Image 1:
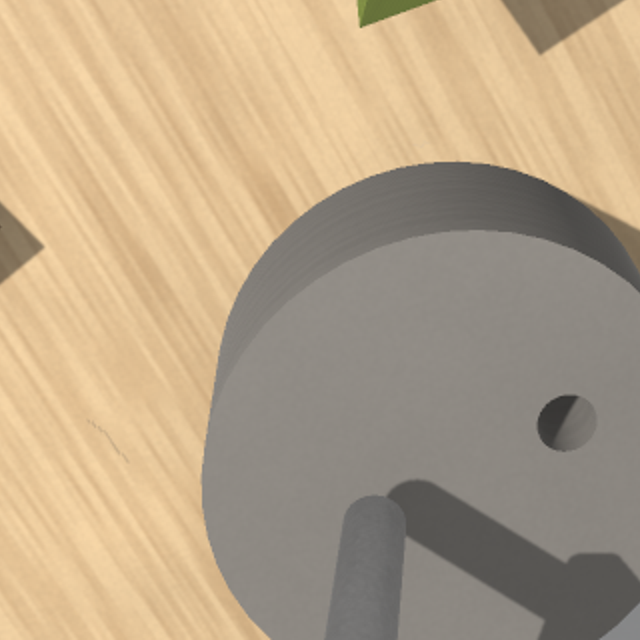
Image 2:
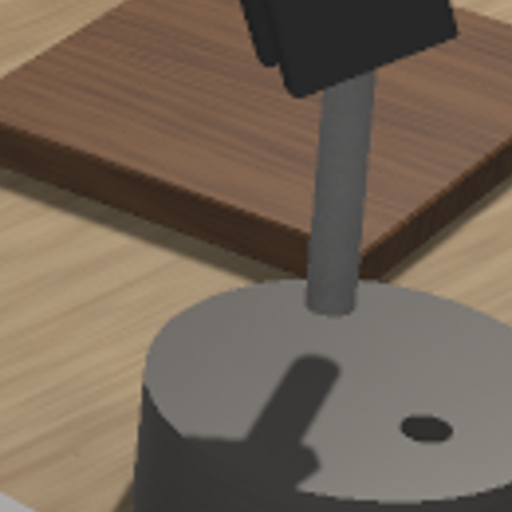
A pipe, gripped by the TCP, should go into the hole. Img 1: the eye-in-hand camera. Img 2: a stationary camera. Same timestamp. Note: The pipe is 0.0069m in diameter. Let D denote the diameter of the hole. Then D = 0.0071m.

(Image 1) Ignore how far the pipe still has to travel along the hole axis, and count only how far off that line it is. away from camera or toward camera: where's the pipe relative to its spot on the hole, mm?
away from camera, 1 mm
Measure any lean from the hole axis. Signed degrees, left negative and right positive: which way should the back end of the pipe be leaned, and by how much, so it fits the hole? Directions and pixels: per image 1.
+6.9°
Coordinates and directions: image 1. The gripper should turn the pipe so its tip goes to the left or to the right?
So the tip goes to the left.
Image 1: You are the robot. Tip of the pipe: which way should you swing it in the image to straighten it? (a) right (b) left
b
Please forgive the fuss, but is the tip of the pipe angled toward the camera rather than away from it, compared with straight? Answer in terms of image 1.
No
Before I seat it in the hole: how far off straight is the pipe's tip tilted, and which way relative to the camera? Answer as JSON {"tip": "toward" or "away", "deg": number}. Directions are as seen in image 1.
{"tip": "away", "deg": 2.2}
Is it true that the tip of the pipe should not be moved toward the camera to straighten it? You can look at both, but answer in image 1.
No
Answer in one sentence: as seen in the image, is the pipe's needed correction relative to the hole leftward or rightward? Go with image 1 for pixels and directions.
Its needed correction is rightward.
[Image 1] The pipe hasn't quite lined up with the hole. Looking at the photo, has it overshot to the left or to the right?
It has overshot to the left.
